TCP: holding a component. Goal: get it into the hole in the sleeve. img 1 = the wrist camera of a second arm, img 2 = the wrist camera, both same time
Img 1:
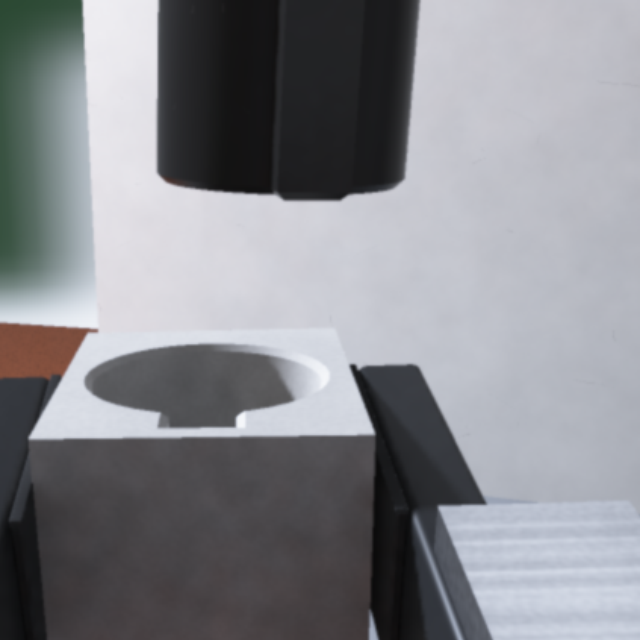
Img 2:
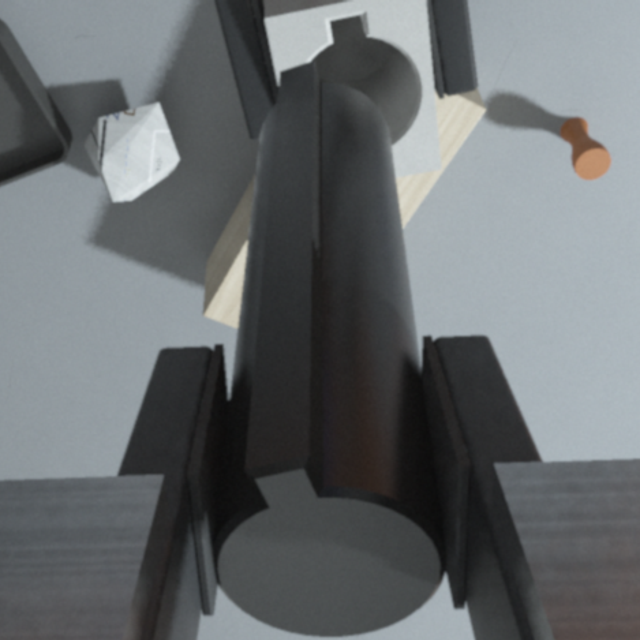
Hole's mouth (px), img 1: [206, 374]
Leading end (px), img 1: [279, 181]
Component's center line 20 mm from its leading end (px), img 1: [286, 19]
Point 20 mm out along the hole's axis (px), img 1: [202, 233]
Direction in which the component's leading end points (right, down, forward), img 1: [-0.02, 0.95, 0.32]
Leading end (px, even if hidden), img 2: [324, 144]
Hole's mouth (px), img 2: [357, 98]
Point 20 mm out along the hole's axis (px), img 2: [364, 129]
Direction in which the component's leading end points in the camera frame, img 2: [0.03, -0.64, 0.77]
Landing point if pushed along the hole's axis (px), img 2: [319, 101]
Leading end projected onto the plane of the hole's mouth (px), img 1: [279, 375]
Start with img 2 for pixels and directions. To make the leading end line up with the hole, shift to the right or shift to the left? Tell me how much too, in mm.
Right, 10.3 mm
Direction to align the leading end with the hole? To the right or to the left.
Right
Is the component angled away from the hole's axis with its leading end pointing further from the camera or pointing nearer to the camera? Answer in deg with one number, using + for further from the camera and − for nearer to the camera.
0
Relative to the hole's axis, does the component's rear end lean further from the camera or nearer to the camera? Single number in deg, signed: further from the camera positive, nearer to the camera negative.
0
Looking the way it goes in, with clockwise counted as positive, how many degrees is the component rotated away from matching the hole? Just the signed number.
-8
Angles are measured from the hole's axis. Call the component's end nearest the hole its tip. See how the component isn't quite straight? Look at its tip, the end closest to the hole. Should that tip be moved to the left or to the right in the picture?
Left
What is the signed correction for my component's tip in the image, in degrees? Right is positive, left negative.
-3°
